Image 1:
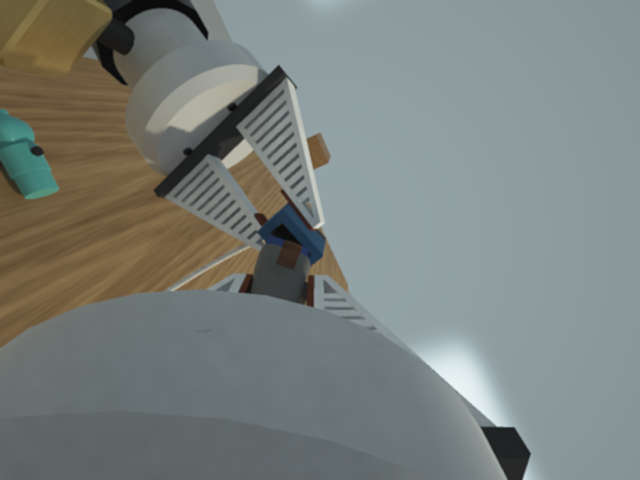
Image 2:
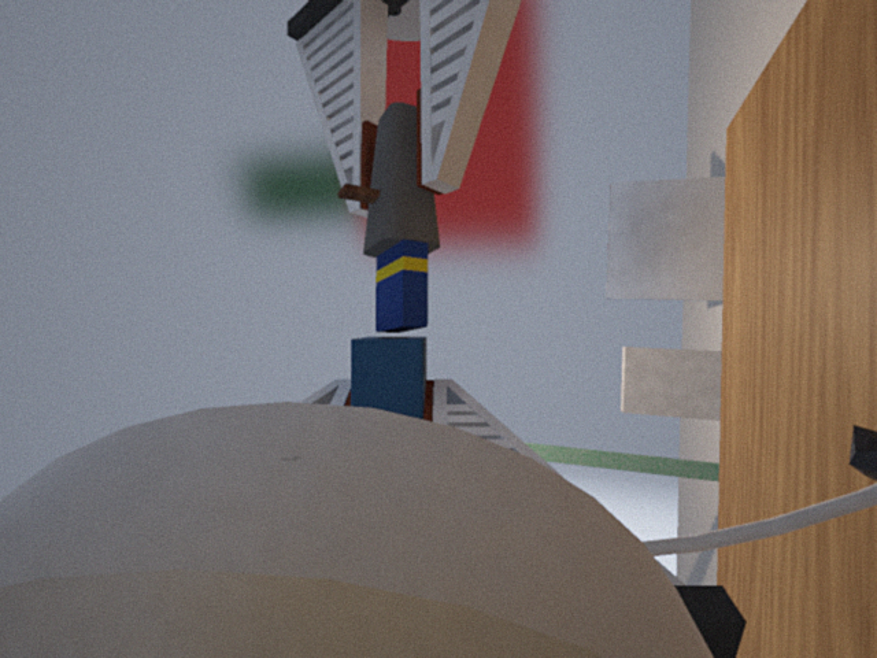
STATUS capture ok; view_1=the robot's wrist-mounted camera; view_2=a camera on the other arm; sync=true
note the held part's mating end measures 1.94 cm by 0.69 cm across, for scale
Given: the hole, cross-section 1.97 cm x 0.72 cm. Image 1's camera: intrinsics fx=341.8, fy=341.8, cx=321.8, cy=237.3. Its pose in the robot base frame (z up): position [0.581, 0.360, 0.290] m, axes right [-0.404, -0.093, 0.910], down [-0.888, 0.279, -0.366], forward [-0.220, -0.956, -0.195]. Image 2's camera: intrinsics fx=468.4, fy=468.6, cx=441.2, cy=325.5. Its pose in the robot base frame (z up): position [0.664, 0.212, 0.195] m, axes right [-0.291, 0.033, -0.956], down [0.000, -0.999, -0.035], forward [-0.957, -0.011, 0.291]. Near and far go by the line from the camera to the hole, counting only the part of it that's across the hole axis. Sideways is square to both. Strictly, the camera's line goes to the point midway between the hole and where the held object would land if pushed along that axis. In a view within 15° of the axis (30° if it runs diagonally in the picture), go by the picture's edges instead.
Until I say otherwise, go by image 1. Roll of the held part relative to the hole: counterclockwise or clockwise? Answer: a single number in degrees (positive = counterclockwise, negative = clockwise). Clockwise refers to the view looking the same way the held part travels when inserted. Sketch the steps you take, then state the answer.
Across its tip, its midline runs from [268, 241] to [305, 254]
Matched to the hole, that would run from [273, 233] to [300, 261]
So it's rolled about 28° counterclockwise
Answer: 28
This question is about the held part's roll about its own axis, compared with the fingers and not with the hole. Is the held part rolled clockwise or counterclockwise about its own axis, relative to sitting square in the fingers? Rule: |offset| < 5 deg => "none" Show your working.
Across its tip, its midline runs from [268, 241] to [305, 254]
Square in the fingers, that would run from [267, 247] to [306, 248]
So it's rolled about 20° clockwise
Answer: clockwise
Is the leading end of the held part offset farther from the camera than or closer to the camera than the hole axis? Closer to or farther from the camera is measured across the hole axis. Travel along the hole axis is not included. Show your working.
Image 1: tip at [286, 247], hole at [290, 243]
Image 2: tip at [400, 330], hole at [393, 337]
Let g be the gap along the axis, d the offset away from image 1's camera, and s the offset to the right in image 1
s ≈ -0.6 mm
In image 1 it looks 2.3 mm out along the axis: 0.32 g + 0.95 d + 0.01 s = 2.3
In image 2 it looks 2.0 mm out along the axis: 1.0 g + 0.01 d + 0.02 s = 2.0
Solving: g = 2.0 mm, d = 1.8 mm
Answer: farther
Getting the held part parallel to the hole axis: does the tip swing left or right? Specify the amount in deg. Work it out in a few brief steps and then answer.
Tip at [286, 247]
30 mm back along its center line: [280, 276]
If it were straight, that would be at [274, 270]
The difference has a component of 7.7 px right
At about 2.58 px/mm, that's 7.7 / 2.58 = 3.0 mm
Its back end leans asin(3.0 / 30) = 6° that way, so its tip points left
Answer: right, 6 deg
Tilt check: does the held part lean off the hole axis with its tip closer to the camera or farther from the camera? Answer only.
closer
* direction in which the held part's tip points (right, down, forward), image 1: [-0.01, -0.34, 0.94]
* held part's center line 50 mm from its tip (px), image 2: [401, 149]
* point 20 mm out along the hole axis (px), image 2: [393, 262]
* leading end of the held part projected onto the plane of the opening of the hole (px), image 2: [400, 337]
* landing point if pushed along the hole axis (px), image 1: [287, 246]
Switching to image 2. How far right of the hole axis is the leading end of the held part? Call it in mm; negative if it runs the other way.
1.9
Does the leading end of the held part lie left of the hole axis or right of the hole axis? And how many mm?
right, 1.9 mm
